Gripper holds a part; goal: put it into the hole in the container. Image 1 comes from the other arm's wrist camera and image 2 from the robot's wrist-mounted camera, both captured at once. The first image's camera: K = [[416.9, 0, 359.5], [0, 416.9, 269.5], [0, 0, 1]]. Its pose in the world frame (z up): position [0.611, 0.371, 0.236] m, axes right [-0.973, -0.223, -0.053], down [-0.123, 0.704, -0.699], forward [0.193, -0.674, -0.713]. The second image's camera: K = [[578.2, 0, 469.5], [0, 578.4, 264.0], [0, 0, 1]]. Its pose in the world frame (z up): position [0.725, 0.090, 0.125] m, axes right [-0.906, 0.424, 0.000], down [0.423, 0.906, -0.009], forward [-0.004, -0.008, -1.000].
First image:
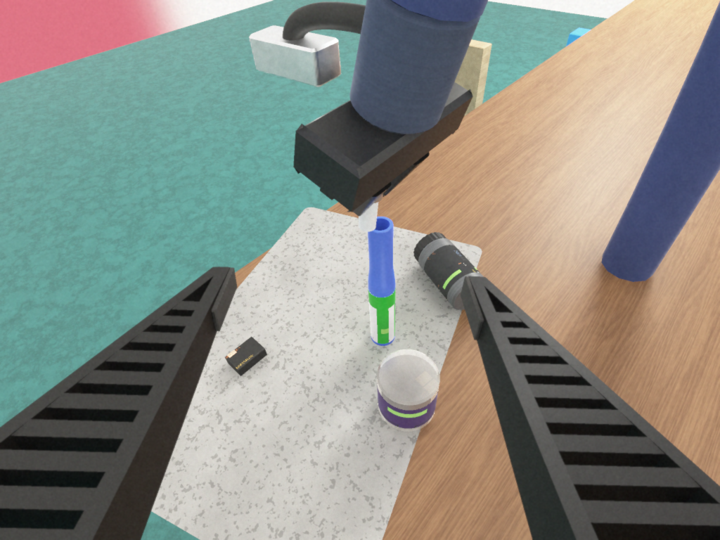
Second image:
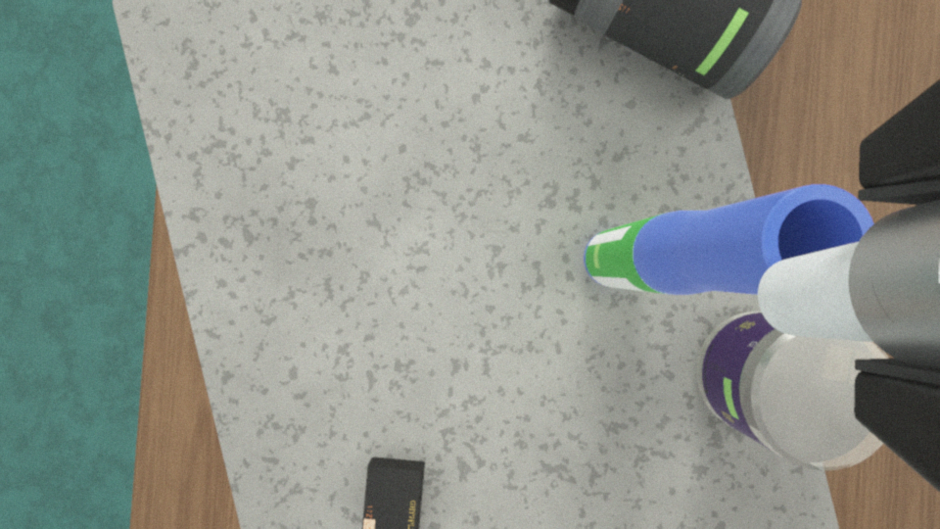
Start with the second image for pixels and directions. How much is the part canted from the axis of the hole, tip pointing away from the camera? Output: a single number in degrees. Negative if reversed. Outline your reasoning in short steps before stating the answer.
Tip at (795, 297)
20 mm back along its center line: (878, 290)
If it were straight, that would be at (873, 303)
The difference has a component of 5.2 px further from the camera
At about 6.91 px/mm, that's 5.2 / 6.91 = 0.8 mm
Its rear end leans asin(0.8 / 20) = 2° that way, so its tip points nearer to the camera
=> -2
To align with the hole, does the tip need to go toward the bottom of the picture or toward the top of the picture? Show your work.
Tip at (795, 297), hole at (820, 241)
Gap along the axis ≈ 1.9 mm
Pushed straight in, it lands at (789, 296)
Its miss has a component of 54.6 px toward the bottom of the picture
Scale that way ≈ 5.48 px/mm
Offset = 54.6 / 5.48 = 10.0 mm
=> up
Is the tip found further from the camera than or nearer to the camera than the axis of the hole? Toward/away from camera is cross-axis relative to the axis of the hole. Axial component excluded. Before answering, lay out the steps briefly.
The second image: tip at (795, 297), hole at (820, 241)
The first image: tip at (367, 226), hole at (380, 224)
Let g be the gap along the axis, d the offset away from the second image's camera, and s the offset downward in the second image
s ≈ 10.0 mm
In the second image it looks -4.5 mm out along the axis: 0.52 g + 0.85 d - 0.07 s = -4.5
In the first image it looks -1.4 mm out along the axis: 0.77 g - 0.38 d - 0.51 s = -1.4
Solving: g = 2.0 mm, d = -5.7 mm
=> nearer
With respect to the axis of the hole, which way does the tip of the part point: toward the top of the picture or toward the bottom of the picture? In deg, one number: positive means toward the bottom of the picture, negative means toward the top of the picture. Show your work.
Tip at (795, 297)
20 mm back along its center line: (878, 290)
If it were straight, that would be at (873, 303)
The difference has a component of 13.1 px toward the top of the picture
At about 6.91 px/mm, that's 13.1 / 6.91 = 1.9 mm
Its rear end leans asin(1.9 / 20) = 5° that way, so its tip points toward the bottom of the picture
=> 5
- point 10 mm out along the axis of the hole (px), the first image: (379, 214)
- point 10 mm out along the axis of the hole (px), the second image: (857, 239)
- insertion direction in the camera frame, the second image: [0.00, 0.01, 1.00]
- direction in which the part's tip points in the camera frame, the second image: [-0.04, 0.10, 0.99]
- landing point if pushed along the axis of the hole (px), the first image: (367, 228)
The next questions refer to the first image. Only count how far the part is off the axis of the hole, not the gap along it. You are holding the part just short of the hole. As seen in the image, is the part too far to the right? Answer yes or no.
No
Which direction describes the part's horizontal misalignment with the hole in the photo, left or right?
Left
